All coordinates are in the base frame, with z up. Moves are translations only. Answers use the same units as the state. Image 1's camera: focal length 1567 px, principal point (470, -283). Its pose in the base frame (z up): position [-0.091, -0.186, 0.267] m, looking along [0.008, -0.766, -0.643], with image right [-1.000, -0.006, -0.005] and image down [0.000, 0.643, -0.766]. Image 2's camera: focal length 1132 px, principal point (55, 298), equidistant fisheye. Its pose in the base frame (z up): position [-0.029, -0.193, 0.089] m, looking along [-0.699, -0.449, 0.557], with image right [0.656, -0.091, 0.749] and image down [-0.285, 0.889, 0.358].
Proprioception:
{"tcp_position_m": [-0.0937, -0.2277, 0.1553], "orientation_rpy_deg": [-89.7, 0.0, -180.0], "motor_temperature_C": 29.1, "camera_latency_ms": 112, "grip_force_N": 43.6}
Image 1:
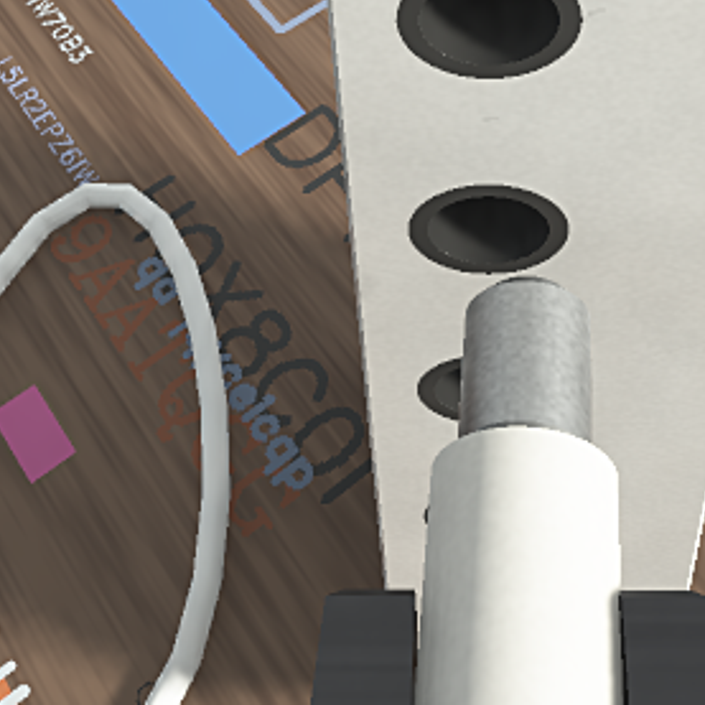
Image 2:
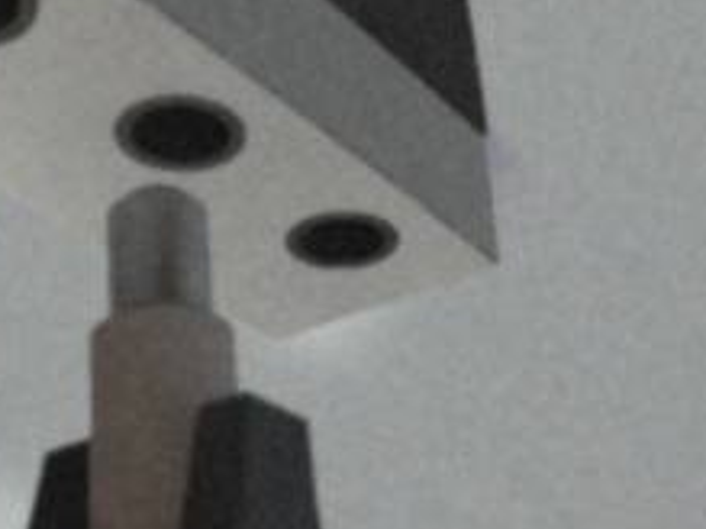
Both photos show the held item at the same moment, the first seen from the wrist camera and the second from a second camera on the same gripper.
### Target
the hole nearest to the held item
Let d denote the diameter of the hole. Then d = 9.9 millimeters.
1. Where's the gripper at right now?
[-0.0937, -0.2277, 0.1553]
